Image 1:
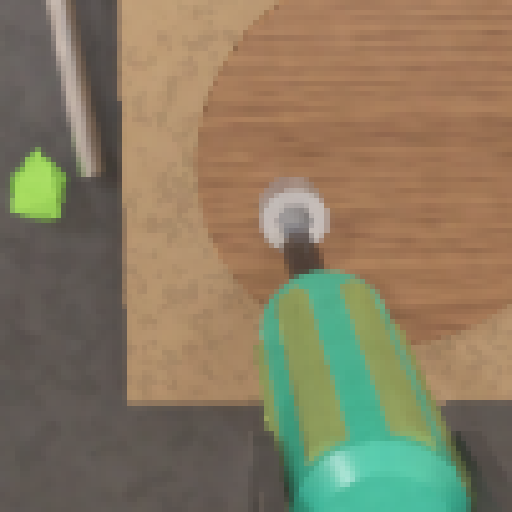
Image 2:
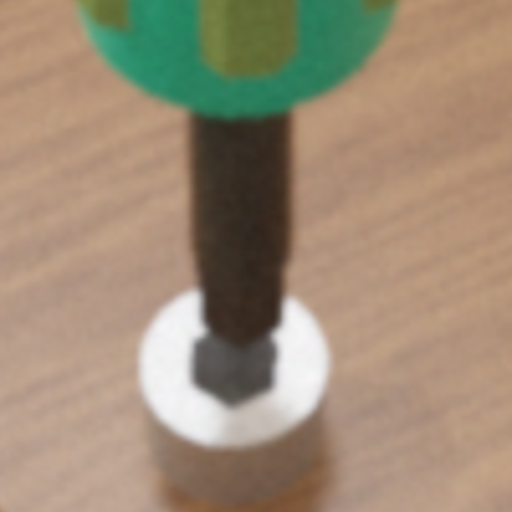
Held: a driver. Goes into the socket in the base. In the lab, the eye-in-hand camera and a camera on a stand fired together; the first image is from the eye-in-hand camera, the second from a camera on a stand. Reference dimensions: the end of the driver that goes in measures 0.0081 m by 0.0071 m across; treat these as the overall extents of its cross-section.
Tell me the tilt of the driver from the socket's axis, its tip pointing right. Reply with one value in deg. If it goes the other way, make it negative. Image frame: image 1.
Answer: 0.0

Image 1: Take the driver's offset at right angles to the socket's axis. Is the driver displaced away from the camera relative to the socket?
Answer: Yes

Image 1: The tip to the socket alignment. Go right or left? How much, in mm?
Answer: 0.5 mm right

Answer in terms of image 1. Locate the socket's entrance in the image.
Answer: x=294, y=221

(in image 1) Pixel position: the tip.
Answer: x=299, y=246

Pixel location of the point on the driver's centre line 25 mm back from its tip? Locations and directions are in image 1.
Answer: x=311, y=286

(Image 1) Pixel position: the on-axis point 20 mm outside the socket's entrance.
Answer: x=303, y=250

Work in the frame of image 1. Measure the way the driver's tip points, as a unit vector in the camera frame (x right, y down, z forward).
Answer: [0.01, -0.34, 0.94]

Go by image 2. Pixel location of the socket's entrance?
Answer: x=233, y=363

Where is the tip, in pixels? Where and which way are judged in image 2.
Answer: x=242, y=308

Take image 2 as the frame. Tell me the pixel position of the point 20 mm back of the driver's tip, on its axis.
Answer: x=241, y=179

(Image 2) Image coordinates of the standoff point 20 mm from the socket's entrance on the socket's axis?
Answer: x=231, y=240

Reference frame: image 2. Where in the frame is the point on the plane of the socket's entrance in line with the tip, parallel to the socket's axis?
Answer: x=243, y=380

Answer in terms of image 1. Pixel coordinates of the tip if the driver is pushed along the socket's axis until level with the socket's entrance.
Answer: x=294, y=229
